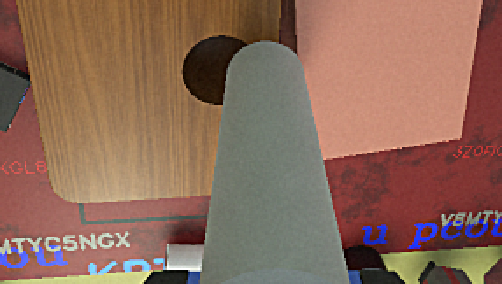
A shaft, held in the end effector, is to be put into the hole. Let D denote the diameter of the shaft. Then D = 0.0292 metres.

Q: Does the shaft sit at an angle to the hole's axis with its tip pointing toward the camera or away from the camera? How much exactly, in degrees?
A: 5 deg away

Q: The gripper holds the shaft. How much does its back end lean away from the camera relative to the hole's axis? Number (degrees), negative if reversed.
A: -5

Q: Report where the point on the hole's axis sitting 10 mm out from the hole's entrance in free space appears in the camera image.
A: (223, 83)

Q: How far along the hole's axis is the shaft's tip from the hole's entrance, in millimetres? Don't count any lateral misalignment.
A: 4 mm

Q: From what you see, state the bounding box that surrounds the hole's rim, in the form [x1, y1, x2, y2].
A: [182, 35, 258, 104]

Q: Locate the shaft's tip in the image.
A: (265, 75)

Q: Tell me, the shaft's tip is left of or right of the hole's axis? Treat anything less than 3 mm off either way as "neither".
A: right

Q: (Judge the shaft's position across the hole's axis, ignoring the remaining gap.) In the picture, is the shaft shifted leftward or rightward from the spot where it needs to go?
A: It's shifted rightward.

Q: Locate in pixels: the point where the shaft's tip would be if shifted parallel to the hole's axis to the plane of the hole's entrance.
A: (263, 71)

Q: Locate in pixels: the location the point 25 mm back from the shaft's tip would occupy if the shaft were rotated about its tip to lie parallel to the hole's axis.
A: (277, 108)

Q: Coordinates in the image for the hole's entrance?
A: (220, 71)

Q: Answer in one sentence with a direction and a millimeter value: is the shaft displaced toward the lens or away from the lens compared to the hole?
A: It is displaced 5 mm away from the lens.

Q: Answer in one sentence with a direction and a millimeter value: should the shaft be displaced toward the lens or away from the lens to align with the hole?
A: It should be displaced 5 mm toward the lens.

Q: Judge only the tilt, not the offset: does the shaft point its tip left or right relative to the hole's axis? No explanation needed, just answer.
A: right

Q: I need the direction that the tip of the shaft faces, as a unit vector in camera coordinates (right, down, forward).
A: [0.00, -0.44, 0.90]
